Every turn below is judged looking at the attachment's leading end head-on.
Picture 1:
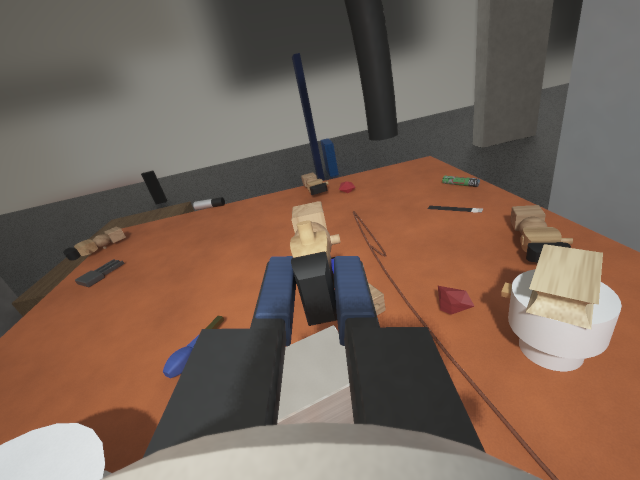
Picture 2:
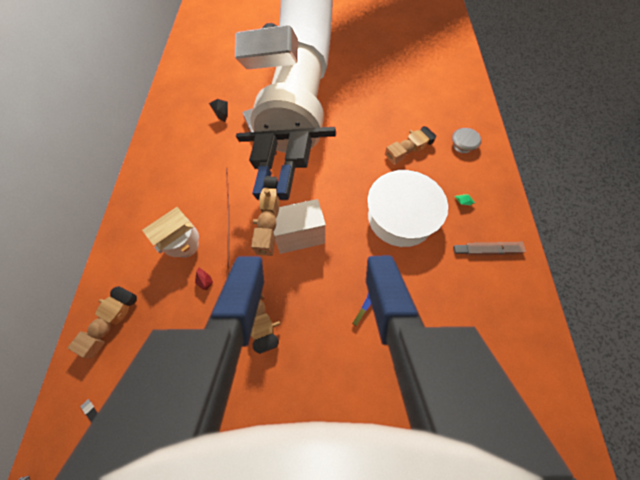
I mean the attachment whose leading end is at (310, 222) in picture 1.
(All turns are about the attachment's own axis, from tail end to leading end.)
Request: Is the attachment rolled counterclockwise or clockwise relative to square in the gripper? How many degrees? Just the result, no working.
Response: 12° clockwise
